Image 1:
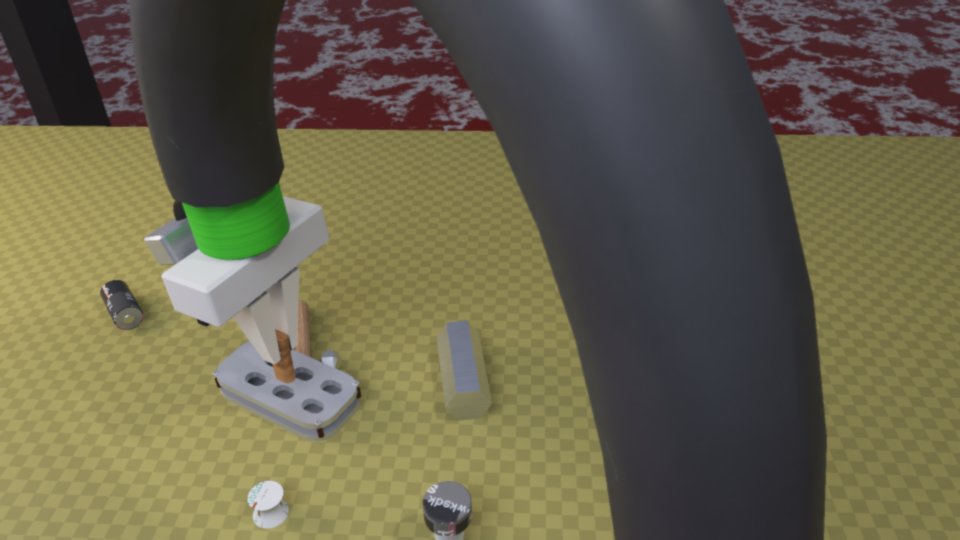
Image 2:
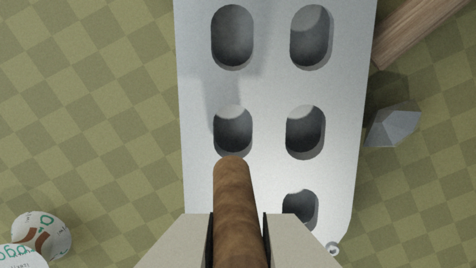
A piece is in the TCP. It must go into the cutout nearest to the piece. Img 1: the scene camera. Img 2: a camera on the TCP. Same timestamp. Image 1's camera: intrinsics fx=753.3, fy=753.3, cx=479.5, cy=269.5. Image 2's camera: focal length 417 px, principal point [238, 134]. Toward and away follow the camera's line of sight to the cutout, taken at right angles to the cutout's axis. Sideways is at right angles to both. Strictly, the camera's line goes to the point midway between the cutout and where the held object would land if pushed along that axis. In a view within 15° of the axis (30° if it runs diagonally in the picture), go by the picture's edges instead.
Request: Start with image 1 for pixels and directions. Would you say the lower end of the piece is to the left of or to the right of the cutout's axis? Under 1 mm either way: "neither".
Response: Right

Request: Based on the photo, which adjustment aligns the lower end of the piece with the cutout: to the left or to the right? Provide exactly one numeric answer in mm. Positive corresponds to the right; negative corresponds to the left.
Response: -4.1
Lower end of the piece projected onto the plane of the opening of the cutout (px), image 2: [232, 152]
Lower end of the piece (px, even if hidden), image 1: [285, 377]

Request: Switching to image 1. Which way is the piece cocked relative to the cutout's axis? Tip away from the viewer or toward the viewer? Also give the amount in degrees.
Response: 3° toward

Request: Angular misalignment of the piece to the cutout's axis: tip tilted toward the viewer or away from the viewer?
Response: Toward
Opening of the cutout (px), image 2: [232, 133]
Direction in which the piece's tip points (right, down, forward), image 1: [0.00, 0.83, 0.56]
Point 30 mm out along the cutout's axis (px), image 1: [277, 365]
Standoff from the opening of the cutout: 20.2 mm
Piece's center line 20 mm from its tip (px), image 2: [234, 221]
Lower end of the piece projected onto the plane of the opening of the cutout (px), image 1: [290, 395]
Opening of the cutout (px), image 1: [283, 392]
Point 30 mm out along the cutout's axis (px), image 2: [231, 177]

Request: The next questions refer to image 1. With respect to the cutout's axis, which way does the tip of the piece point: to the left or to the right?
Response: Left

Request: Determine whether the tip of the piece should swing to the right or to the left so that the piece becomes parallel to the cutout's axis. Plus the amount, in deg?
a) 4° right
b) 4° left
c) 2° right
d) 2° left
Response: c

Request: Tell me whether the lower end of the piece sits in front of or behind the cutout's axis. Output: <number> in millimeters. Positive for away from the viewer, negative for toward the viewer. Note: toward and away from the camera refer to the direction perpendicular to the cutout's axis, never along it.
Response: -5.5

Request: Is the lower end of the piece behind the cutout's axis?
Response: No
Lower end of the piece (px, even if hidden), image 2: [231, 182]
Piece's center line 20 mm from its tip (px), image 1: [281, 358]

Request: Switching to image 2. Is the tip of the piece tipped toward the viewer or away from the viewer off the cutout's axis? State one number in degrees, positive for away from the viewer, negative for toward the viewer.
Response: 1
